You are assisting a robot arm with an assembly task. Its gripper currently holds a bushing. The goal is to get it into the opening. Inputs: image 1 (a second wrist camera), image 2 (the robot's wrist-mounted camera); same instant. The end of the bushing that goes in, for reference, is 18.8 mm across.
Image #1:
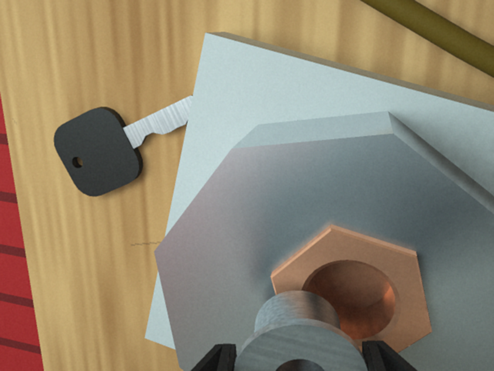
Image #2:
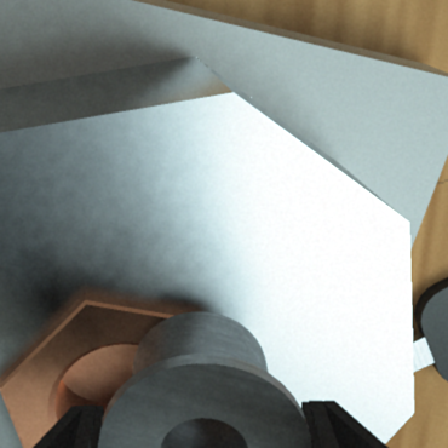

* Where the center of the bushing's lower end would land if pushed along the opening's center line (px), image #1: [298, 323]
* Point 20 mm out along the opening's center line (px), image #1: [345, 365]
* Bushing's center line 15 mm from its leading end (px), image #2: [203, 442]
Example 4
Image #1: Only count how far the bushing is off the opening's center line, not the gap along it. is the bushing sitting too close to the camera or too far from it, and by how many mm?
too far from the camera, 7 mm
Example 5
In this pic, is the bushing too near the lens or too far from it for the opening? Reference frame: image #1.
Too far
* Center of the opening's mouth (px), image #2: [121, 406]
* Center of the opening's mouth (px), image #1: [349, 304]
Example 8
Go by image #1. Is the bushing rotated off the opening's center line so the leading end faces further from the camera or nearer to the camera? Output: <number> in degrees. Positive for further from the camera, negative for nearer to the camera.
1
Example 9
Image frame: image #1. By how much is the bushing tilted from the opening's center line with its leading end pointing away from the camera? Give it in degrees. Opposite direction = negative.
1
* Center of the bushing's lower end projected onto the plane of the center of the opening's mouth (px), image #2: [197, 363]
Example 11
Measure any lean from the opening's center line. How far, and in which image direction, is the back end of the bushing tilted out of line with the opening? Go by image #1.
10° to the right
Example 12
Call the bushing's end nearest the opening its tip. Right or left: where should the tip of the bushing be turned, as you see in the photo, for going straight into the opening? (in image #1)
right
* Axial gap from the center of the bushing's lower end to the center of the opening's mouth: 2 mm
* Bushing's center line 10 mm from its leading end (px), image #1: [298, 357]
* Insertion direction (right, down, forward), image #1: [0.23, -0.31, 0.92]
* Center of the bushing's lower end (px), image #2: [199, 370]
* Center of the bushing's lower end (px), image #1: [297, 327]
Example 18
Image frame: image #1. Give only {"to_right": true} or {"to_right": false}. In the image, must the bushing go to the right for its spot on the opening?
{"to_right": true}
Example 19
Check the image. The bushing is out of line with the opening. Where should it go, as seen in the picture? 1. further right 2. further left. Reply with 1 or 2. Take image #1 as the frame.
1
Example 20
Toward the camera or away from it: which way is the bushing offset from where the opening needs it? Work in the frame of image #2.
Toward
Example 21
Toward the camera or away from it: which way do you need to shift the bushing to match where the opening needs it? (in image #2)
Away
